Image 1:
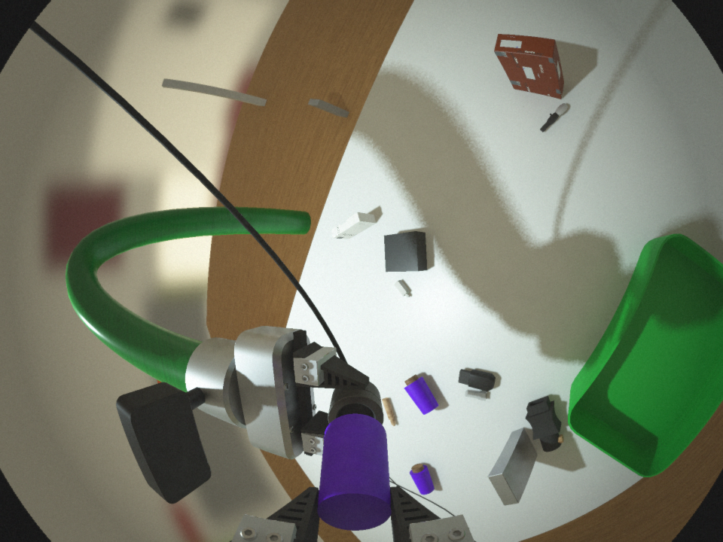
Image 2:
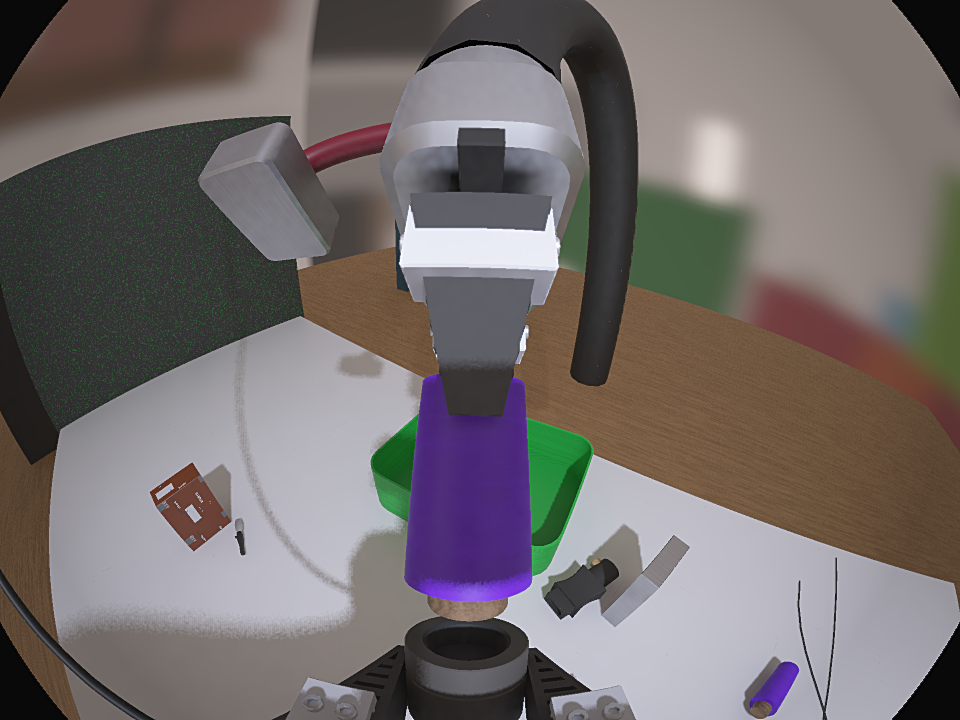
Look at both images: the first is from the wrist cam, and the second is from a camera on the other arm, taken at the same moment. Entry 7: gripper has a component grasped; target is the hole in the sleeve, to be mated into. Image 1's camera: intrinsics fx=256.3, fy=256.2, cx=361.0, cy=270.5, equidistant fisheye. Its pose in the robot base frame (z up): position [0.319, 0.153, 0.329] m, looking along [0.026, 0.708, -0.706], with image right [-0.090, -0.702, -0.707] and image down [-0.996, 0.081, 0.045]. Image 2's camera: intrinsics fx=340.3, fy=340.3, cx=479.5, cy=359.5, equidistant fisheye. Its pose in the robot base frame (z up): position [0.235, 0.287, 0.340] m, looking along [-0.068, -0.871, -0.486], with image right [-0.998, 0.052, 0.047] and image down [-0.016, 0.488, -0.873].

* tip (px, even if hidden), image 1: (355, 429)
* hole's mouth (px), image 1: (355, 419)
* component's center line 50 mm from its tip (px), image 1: (354, 492)
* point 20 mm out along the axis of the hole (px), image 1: (355, 438)
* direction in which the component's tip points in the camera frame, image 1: [-0.01, 0.00, 1.00]
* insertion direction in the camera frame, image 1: [-0.01, 0.00, 1.00]
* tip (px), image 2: (467, 605)
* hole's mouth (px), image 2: (466, 638)
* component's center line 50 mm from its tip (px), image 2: (472, 428)
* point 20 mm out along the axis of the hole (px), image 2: (468, 577)
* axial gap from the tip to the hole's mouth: 11 mm
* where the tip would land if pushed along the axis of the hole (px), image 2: (466, 638)
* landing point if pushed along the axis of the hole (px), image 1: (355, 419)
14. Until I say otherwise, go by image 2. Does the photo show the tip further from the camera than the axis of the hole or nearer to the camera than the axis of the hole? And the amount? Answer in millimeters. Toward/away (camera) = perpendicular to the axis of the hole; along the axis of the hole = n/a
0 mm
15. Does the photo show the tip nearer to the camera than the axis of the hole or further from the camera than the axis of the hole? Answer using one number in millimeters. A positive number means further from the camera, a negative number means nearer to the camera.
0
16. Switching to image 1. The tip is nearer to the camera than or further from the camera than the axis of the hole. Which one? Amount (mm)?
0 mm
